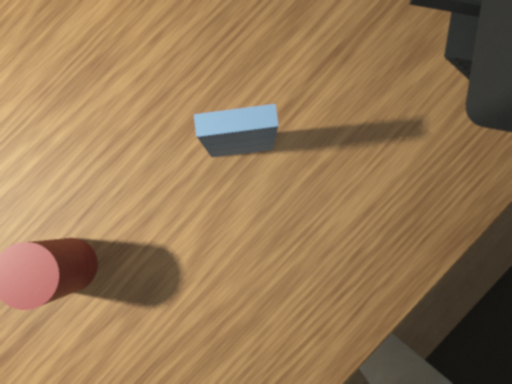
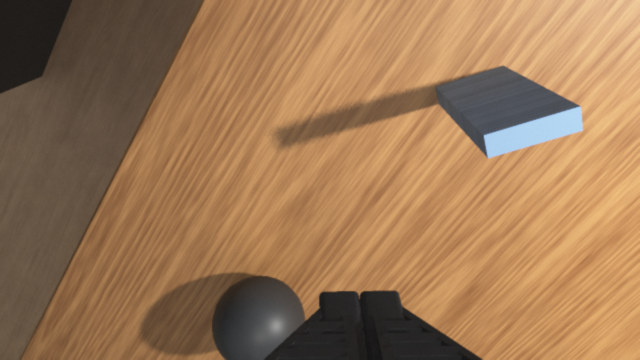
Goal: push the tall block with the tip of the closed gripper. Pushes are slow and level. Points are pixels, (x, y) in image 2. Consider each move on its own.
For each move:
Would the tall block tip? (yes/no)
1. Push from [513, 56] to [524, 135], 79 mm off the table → yes
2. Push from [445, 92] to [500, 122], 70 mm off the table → yes
